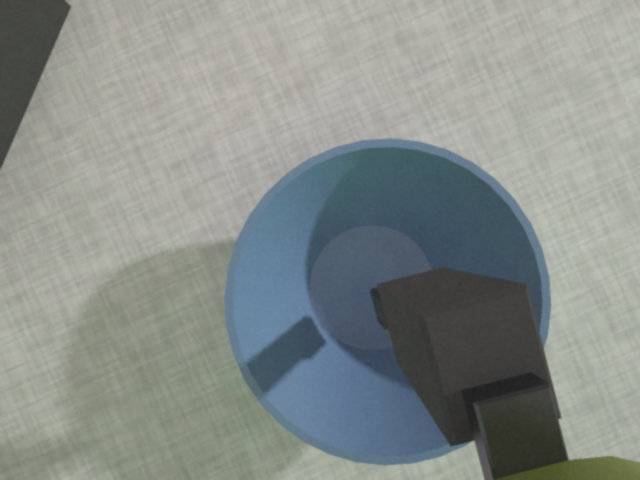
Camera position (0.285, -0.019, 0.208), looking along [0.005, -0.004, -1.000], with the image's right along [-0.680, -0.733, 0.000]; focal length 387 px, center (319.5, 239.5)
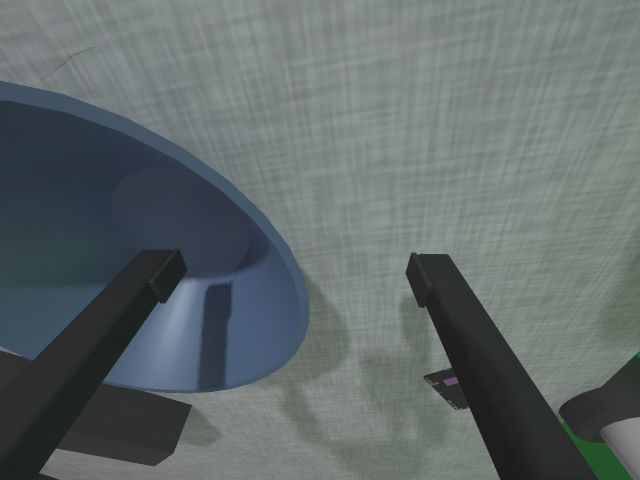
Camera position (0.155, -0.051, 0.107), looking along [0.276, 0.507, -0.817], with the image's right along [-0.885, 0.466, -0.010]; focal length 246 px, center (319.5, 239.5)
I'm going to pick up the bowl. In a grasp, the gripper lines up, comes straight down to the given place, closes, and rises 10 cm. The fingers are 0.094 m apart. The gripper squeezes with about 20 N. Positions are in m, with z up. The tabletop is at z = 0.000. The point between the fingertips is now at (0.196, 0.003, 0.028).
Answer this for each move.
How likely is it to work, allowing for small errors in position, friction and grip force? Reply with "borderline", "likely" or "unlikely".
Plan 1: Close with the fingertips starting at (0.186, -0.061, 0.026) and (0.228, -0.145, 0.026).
unlikely
